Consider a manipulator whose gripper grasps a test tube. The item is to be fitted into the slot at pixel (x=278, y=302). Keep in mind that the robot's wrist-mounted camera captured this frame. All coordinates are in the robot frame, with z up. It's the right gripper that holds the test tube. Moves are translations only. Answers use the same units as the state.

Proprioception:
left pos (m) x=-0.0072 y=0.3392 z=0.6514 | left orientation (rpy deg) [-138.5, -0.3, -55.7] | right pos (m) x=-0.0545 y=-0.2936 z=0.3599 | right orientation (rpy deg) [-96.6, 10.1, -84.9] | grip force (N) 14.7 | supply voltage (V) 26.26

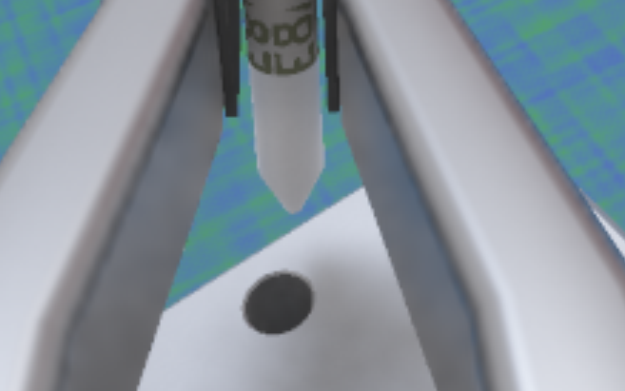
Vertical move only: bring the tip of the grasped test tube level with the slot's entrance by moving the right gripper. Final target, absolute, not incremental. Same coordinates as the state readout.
x=-0.0545 y=-0.2936 z=0.3521
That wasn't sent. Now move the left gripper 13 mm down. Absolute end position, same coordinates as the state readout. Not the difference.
x=-0.0072 y=0.3392 z=0.6384
